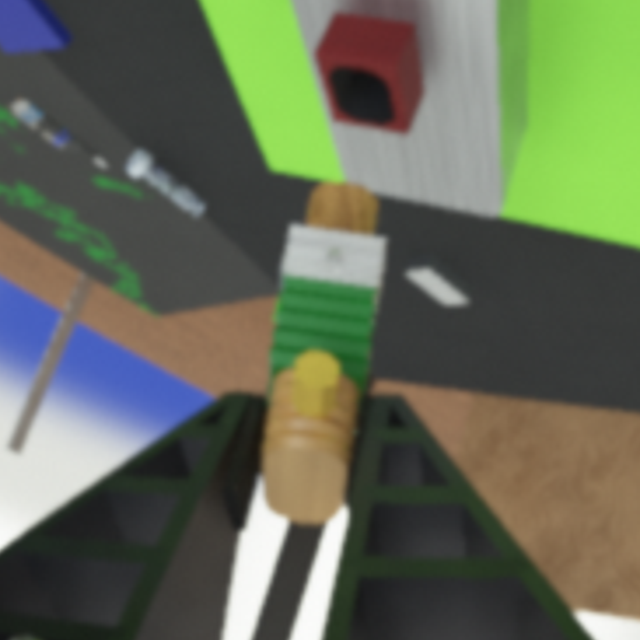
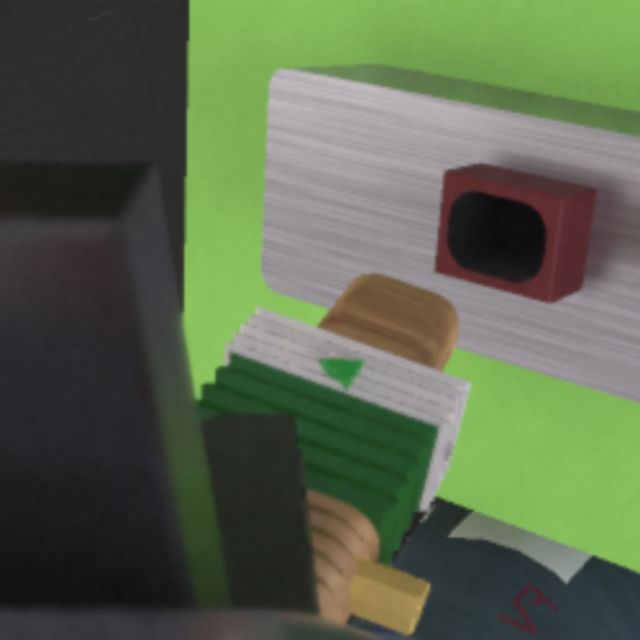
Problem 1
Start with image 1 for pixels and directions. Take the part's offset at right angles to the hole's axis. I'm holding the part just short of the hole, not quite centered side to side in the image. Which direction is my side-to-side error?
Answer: Rightward.
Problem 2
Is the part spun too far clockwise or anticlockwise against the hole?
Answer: clockwise
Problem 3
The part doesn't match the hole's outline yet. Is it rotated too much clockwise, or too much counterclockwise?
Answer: It's rotated too much clockwise.
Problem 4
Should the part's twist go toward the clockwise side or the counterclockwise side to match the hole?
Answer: counterclockwise
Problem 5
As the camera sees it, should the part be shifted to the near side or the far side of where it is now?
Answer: the far side
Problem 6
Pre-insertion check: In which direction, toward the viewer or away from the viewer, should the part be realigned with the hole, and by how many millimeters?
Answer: Away from the viewer, 4.3 mm
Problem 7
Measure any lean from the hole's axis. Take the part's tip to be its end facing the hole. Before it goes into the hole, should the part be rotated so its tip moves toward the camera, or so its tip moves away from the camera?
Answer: It should be rotated so its tip moves toward the camera.
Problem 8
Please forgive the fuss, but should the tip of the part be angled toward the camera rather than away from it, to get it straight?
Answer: Yes
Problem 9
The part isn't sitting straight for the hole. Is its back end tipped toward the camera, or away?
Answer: Toward
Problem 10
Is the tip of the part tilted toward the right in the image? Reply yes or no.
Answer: no
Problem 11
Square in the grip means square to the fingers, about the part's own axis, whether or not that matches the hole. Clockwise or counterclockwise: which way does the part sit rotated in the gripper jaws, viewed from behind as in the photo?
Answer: Clockwise
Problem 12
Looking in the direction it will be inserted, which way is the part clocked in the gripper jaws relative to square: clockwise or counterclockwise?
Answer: Clockwise
